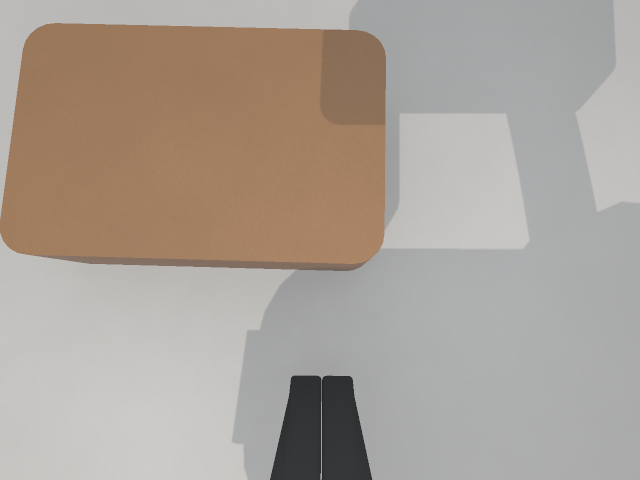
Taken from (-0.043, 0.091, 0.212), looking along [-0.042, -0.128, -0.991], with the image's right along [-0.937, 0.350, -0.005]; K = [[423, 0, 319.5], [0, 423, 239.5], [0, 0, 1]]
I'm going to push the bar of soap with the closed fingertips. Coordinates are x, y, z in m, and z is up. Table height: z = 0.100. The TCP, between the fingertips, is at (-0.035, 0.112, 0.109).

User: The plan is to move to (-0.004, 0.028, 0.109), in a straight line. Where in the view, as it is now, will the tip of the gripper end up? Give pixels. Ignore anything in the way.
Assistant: (94, 116)

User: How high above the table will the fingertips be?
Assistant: 0.009 m

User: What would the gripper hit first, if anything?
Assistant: The bar of soap
